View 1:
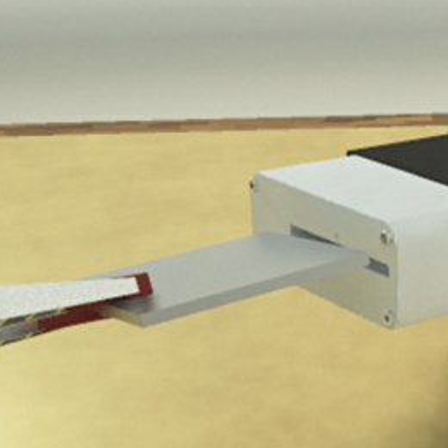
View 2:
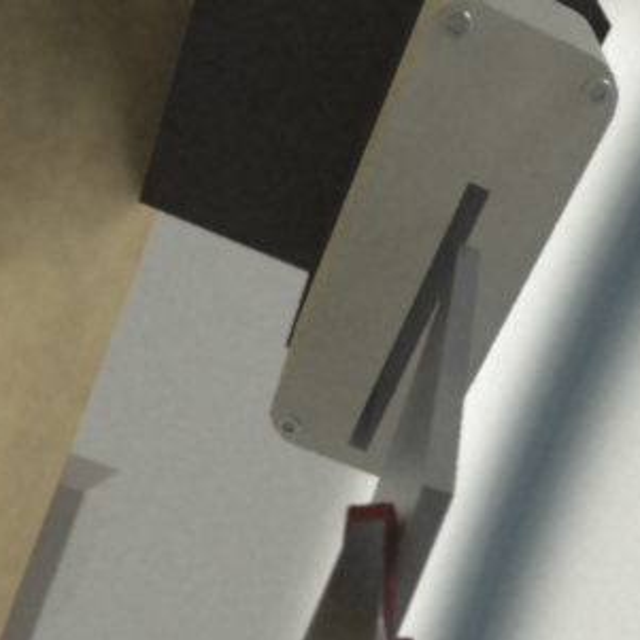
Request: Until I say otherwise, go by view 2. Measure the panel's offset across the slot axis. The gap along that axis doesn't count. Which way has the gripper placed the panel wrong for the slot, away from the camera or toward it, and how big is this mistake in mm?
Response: Away from the camera, 8.3 mm.
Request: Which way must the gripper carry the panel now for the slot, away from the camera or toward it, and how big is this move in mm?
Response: Toward the camera, 8.3 mm.
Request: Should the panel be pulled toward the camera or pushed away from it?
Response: pulled
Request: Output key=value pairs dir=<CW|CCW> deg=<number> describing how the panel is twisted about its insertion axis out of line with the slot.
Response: dir=CCW deg=6
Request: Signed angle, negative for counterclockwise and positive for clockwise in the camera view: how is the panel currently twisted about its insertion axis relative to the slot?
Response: -6°
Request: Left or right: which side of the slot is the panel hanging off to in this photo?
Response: right
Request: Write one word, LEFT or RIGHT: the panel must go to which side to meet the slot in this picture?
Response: LEFT
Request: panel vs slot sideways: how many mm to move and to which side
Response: 2.6 mm, left
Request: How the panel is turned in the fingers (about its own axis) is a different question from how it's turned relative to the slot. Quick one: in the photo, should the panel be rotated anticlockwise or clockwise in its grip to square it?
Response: It should be rotated anticlockwise in its grip.
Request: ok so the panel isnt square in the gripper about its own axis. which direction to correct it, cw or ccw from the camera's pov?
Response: ccw
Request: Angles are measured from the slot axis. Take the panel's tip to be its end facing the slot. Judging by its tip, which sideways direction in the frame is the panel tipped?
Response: Right
